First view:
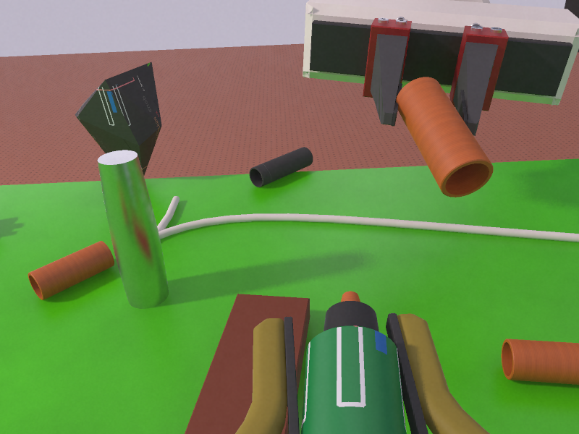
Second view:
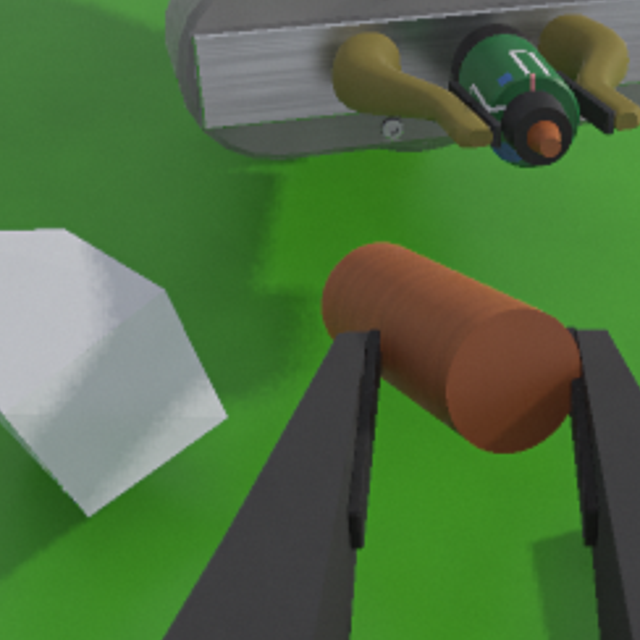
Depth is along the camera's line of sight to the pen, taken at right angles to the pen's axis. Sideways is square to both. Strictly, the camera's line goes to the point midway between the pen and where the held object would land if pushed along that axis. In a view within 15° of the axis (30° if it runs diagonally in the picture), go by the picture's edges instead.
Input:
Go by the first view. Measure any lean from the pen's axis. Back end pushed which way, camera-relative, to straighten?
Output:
Away from the camera.
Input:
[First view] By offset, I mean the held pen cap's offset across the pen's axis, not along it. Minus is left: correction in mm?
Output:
-34.2 mm
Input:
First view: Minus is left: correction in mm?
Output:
-34.2 mm
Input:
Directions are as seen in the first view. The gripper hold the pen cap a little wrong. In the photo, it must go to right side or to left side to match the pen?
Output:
Left side
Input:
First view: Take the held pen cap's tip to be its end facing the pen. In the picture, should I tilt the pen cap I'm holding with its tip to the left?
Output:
Yes
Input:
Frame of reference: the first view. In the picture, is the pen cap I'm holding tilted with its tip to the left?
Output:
No
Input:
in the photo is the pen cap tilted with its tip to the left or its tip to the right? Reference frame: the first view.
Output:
right
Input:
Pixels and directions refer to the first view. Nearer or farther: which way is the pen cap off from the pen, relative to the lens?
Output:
Farther
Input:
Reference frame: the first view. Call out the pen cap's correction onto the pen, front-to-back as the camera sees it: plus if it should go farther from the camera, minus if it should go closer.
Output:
-12.8 mm
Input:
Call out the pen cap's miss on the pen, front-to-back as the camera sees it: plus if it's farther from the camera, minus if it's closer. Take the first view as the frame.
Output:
+12.8 mm
